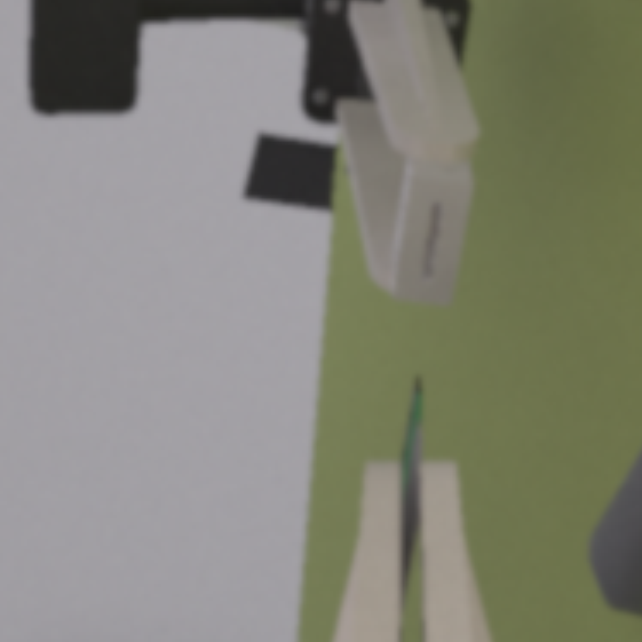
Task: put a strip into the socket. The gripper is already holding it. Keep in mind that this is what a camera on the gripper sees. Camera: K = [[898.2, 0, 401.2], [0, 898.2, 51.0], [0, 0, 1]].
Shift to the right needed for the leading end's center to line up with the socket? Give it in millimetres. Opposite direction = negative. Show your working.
Leading end at [410, 423], socket at [431, 242]
Gap along the axis ≈ 57.3 mm
Pushed straight in, it lands at [408, 244]
Its miss has a component of 22.8 px to the left
Scale that way ≈ 4.52 px/mm
Offset = 22.8 / 4.52 = 5.0 mm
Final answer: 5.0

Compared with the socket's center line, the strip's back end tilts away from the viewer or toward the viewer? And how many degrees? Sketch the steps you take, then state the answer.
Leading end at [410, 423]
20 mm back along its center line: [410, 522]
If it were straight, that would be at [410, 522]
The difference has a component of 0.0 px toward the viewer
At about 5.75 px/mm, that's 0.0 / 5.75 = 0.0 mm
Its back end leans asin(0.0 / 20) = 0° that way
Final answer: 0 degrees

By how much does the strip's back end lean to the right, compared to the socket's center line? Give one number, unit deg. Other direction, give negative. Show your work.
Leading end at [410, 423]
20 mm back along its center line: [410, 522]
If it were straight, that would be at [410, 522]
The difference has a component of 0.0 px to the right
At about 7.19 px/mm, that's 0.0 / 7.19 = 0.0 mm
Its back end leans asin(0.0 / 20) = 0° that way
Final answer: 0

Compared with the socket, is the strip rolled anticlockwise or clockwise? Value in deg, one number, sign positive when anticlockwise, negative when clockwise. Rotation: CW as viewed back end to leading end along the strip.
0

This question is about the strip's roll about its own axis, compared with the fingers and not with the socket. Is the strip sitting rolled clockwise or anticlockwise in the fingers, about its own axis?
clockwise

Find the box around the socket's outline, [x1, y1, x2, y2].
[420, 203, 442, 280]

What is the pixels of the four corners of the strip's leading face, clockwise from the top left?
[416, 376], [421, 376], [404, 468], [399, 467]

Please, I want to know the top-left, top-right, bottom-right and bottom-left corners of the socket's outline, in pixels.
[433, 203], [442, 205], [429, 280], [420, 279]

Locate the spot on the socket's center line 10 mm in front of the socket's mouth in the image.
[432, 266]

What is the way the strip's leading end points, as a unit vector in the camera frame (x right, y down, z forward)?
[0.00, -0.30, 0.96]

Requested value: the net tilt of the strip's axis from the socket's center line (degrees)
0 degrees
